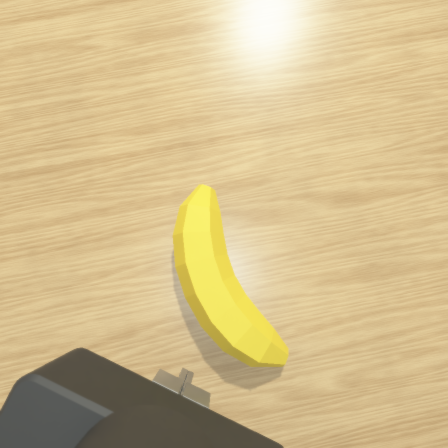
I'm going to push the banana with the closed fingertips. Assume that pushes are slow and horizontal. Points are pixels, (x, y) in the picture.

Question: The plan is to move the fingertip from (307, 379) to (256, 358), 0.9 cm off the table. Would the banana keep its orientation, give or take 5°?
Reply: No
